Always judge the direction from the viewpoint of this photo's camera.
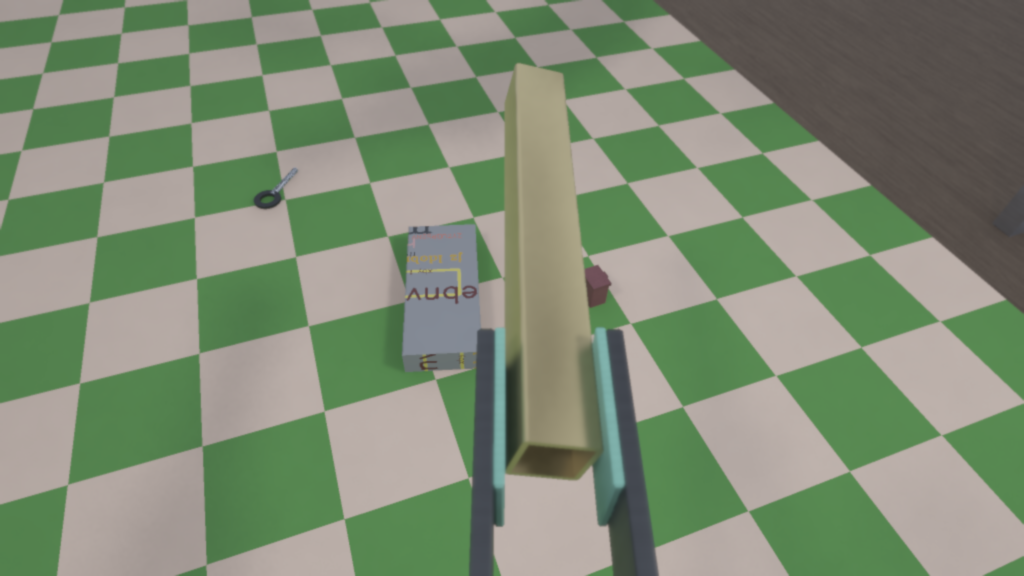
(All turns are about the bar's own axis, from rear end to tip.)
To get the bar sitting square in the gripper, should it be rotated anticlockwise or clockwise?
anticlockwise
